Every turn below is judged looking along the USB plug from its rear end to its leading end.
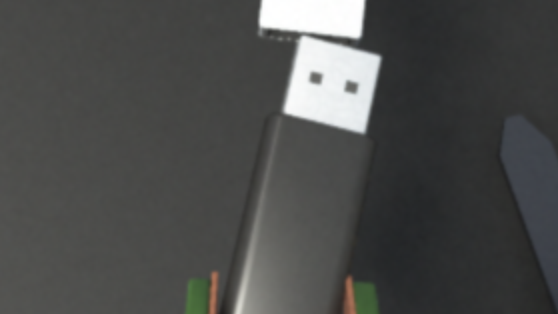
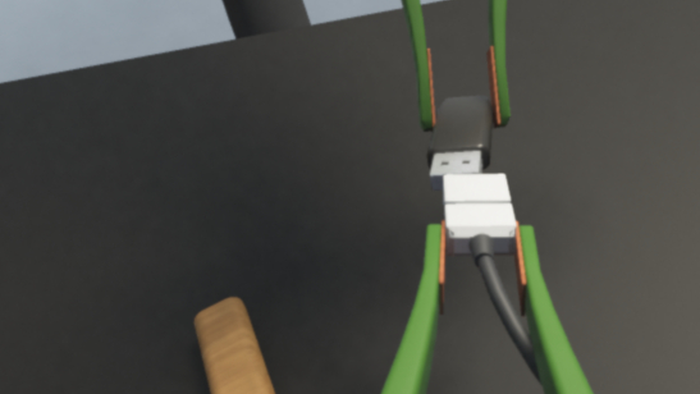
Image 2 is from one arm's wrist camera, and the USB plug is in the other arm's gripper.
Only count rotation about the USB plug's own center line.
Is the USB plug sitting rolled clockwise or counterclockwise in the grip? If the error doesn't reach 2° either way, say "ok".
clockwise
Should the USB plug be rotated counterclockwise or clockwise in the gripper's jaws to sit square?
counterclockwise
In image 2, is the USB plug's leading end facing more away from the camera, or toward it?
toward
